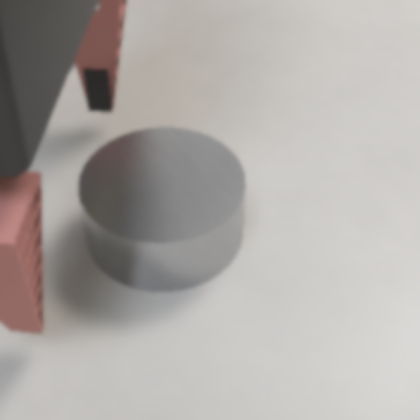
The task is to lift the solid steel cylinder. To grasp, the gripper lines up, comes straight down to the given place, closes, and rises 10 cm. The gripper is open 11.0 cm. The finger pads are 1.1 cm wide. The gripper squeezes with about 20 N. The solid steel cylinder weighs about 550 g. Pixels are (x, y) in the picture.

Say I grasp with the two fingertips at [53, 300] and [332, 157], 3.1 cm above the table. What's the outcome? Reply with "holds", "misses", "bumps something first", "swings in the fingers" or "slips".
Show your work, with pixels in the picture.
Way in: clear.
Between the pads: nothing. They close 0.6 cm short of it.
Answer: misses
